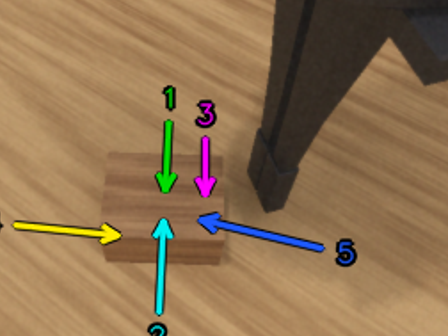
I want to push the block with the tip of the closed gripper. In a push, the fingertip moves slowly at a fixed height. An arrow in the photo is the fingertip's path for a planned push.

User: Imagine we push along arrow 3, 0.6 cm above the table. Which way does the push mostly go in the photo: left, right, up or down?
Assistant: down

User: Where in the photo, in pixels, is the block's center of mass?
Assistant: [164, 209]

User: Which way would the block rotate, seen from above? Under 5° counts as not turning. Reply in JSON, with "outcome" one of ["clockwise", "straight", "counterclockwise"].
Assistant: {"outcome": "clockwise"}
